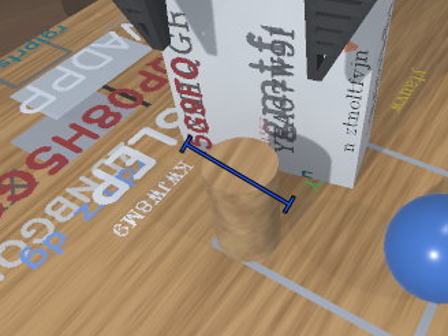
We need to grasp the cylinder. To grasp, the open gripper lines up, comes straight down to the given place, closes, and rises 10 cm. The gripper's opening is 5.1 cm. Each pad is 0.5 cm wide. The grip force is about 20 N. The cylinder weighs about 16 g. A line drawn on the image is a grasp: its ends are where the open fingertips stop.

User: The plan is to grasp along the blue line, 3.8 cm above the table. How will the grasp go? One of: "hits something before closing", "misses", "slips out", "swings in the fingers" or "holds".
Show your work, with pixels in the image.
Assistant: Open fingertips: [186, 144] and [289, 204]
Way in: clear.
The fingers overlap it by 0.7 cm from their tips.
Width at the pads: 2.7 cm
Once gripped, the pads press on it head-on.
Weight: about 16 g
Center of mass: [244, 202], 0.0 cm horizontally from the middle of where it's gripped
The pads can hold that.
Answer: holds
